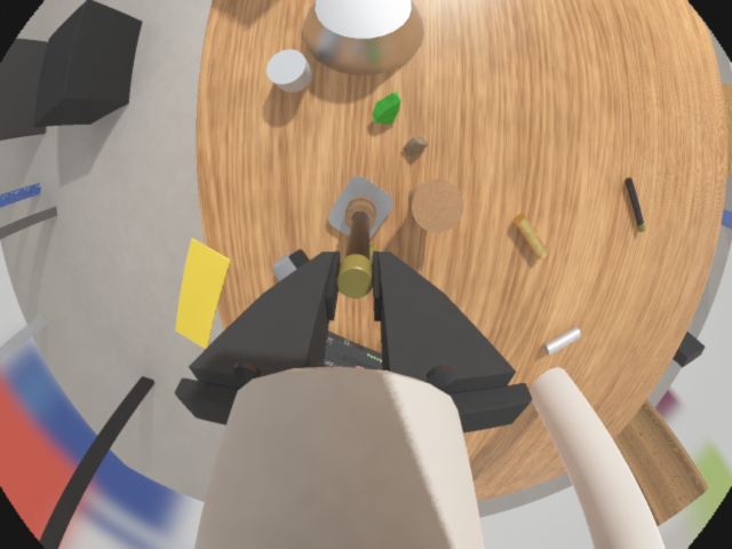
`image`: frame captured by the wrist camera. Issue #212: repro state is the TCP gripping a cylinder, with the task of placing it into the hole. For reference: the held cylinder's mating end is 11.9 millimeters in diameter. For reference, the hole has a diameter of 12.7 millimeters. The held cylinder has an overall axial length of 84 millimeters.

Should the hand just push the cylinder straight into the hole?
Not yet. Swing the cylinder's back end 6 deg up in the image, pivoting on its tip. Shift the cylinder 0.6 mm left and 2.2 mm down in the image. Then slide it straight in.
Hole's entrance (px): [360, 219]
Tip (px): [360, 219]
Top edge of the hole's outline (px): [360, 211]
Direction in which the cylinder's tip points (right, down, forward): [0.01, -0.48, 0.88]
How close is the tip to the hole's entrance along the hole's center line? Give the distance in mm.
Can't tell exactly from nearly end-on: about 7 to 27 mm. A look from the side would settle it.
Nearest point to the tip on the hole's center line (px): [359, 223]
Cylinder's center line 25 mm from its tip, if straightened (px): [360, 228]
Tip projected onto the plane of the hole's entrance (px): [361, 216]
